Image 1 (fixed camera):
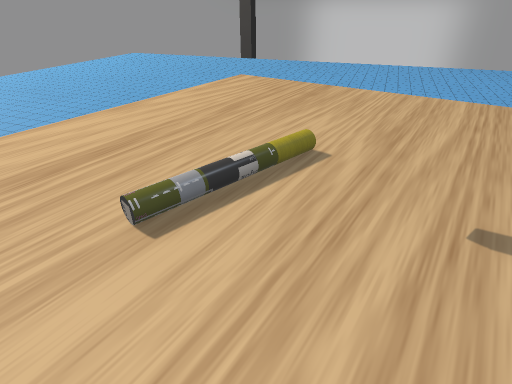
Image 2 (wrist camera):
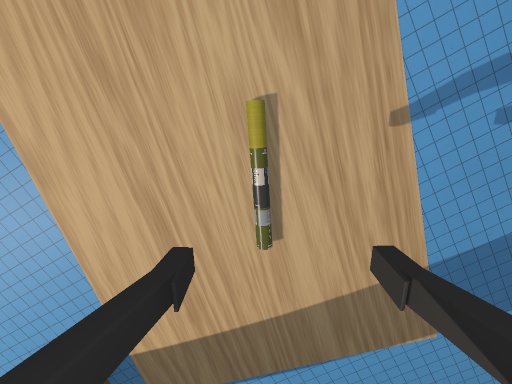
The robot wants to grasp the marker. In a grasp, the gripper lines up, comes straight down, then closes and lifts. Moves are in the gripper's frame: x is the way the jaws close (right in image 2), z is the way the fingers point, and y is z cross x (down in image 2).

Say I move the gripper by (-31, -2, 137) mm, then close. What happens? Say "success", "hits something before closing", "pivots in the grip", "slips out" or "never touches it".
success
